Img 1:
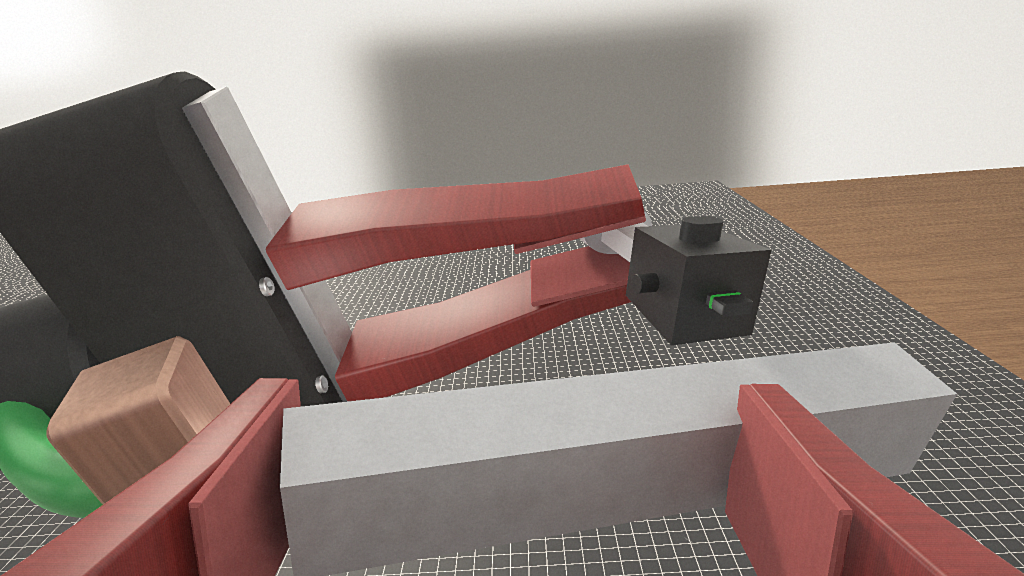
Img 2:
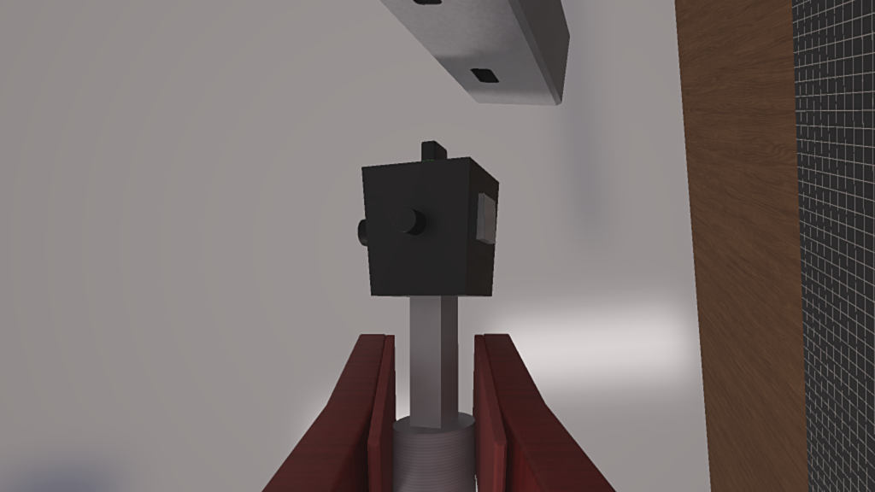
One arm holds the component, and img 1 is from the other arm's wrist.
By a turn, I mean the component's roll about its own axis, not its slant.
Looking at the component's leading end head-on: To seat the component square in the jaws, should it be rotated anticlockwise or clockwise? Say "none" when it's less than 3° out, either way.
Anticlockwise

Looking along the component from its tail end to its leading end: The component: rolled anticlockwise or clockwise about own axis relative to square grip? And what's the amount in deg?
Anticlockwise, 20.8°

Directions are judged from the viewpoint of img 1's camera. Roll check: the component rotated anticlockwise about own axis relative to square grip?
No
